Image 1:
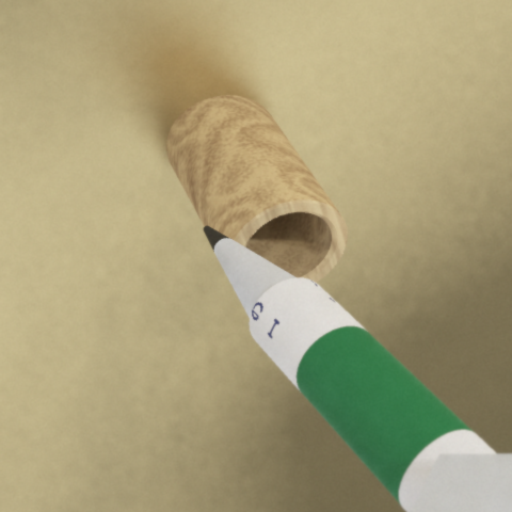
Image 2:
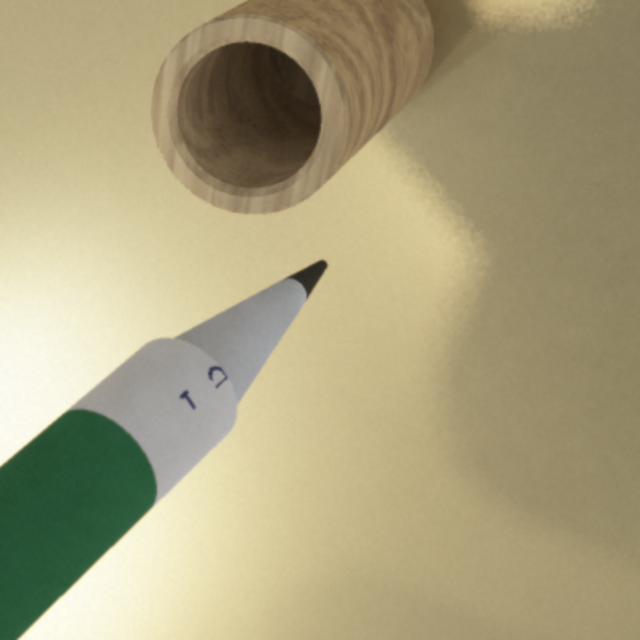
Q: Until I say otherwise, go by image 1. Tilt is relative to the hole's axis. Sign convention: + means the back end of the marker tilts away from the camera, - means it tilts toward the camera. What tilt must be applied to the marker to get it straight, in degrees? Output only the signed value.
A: +7.1

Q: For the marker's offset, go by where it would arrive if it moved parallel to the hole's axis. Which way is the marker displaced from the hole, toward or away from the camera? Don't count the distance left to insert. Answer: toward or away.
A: toward

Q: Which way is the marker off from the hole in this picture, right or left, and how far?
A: Left, 11.2 mm

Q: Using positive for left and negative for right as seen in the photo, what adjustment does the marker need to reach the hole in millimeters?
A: -11.2 mm

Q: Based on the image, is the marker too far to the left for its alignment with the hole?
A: Yes

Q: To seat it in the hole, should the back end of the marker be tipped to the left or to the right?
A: left

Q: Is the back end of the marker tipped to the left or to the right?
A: right

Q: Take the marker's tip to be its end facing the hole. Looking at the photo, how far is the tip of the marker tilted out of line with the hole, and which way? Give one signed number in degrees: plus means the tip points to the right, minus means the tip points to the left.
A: -9.2°
